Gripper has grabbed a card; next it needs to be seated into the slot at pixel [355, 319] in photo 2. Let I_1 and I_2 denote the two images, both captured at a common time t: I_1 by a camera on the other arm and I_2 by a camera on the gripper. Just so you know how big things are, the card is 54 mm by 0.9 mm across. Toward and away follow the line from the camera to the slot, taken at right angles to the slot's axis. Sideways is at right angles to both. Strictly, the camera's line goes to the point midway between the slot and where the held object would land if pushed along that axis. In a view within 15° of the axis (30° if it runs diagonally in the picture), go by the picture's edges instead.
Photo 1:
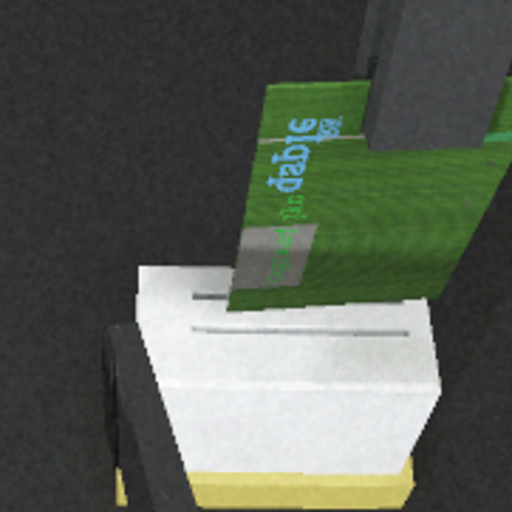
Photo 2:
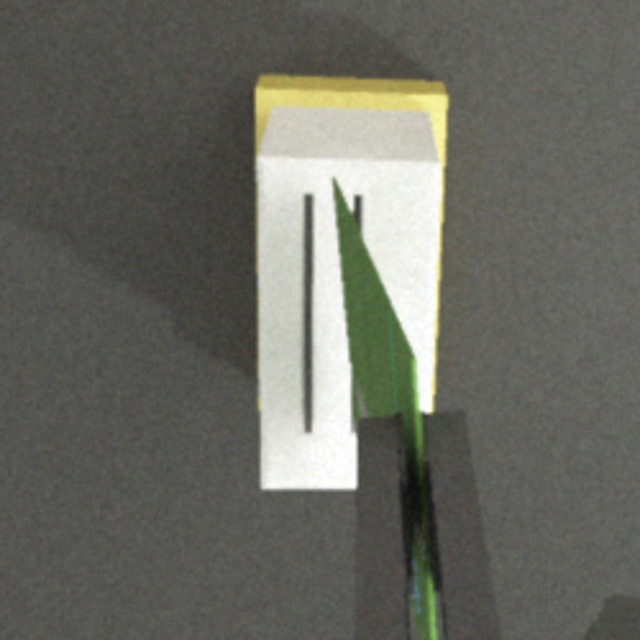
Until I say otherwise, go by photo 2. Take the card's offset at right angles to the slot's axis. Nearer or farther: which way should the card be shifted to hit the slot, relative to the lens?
Farther

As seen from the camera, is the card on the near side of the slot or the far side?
near

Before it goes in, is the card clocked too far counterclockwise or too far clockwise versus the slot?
counterclockwise

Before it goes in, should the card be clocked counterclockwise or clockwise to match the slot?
clockwise

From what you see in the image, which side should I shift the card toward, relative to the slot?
The right

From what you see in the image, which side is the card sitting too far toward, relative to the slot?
The left

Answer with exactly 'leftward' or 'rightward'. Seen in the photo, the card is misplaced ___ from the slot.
leftward

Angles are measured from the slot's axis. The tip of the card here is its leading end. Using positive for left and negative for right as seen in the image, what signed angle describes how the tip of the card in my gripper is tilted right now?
8.4°
